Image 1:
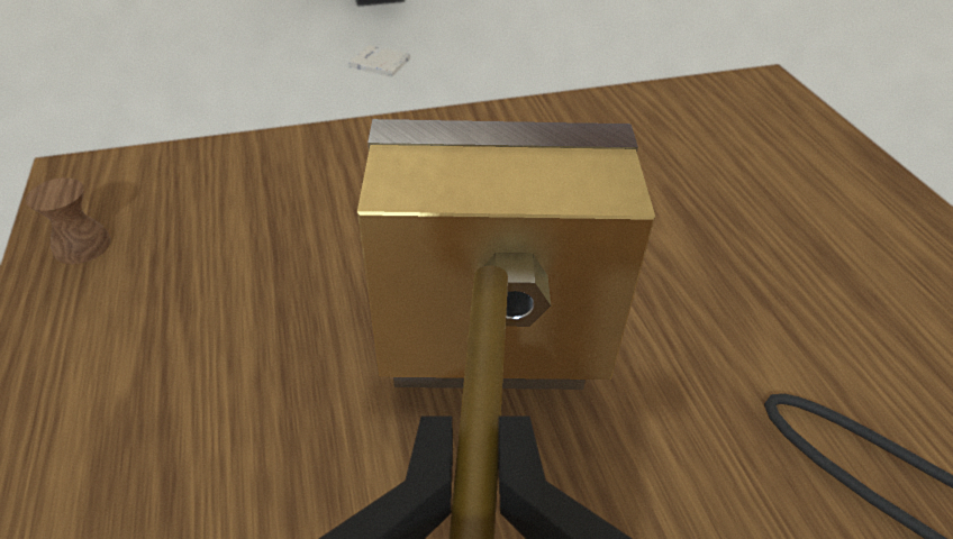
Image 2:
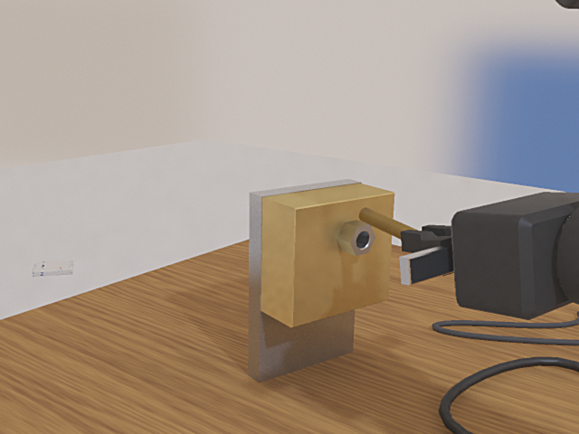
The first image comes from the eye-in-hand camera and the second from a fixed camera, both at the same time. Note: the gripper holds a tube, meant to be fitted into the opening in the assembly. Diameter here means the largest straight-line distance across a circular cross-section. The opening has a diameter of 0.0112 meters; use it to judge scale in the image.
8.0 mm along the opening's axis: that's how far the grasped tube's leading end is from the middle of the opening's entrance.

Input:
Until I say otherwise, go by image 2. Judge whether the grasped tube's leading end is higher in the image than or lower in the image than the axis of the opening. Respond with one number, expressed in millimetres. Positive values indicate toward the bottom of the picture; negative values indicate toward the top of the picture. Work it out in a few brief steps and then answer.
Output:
Tip at (364, 214), opening at (363, 240)
Gap along the axis ≈ 8.0 mm
Pushed straight in, it lands at (355, 211)
Its miss has a component of 24.8 px toward the top of the picture
Scale that way ≈ 1.61 px/mm
Offset = 24.8 / 1.61 = 15.4 mm
=> -15.4

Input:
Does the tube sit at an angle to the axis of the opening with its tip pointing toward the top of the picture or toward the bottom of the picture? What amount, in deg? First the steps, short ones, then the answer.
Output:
Tip at (364, 214)
30 mm back along its center line: (397, 229)
If it were straight, that would be at (400, 225)
The difference has a component of 4.7 px toward the bottom of the picture
At about 1.75 px/mm, that's 4.7 / 1.75 = 2.7 mm
Its back end leans asin(2.7 / 30) = 5° that way, so its tip points toward the top of the picture
=> 5° up

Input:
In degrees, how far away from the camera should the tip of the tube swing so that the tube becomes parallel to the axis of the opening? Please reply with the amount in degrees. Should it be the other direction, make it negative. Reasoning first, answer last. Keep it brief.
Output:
Tip at (364, 214)
30 mm back along its center line: (397, 229)
If it were straight, that would be at (400, 225)
The difference has a component of 1.4 px nearer to the camera
At about 1.17 px/mm, that's 1.4 / 1.17 = 1.2 mm
Its back end leans asin(1.2 / 30) = 2° that way, so its tip points further from the camera
=> -2

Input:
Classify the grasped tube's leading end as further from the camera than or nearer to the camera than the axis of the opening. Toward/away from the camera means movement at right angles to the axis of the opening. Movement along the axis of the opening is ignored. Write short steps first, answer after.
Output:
Image 2: tip at (364, 214), opening at (363, 240)
Image 1: tip at (491, 276), opening at (513, 305)
Let g be the gap along the axis, d the offset away from image 2's camera, and s the offset downward in image 2
s ≈ -15.4 mm
In image 2 it looks -4.3 mm out along the axis: 0.72 g + 0.69 d + 0.02 s = -4.3
In image 1 it looks -5.6 mm across the axis (right is positive): 0.89 d - 0.46 s = -5.6
Solving: g = 8.1 mm, d = -14.3 mm
=> Nearer
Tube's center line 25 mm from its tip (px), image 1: (485, 355)
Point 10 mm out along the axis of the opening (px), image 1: (515, 331)
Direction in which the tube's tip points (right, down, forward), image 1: [0.07, -0.75, 0.66]
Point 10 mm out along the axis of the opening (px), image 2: (374, 244)
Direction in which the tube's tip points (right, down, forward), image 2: [-0.54, -0.30, 0.78]
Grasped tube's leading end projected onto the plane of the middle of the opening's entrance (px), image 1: (490, 256)

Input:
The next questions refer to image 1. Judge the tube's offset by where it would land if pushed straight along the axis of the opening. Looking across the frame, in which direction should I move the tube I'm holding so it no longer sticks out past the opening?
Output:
To the right.

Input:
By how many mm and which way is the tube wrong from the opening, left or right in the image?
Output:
6.0 mm left

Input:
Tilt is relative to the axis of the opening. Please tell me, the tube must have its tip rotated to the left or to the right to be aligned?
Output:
To the left.
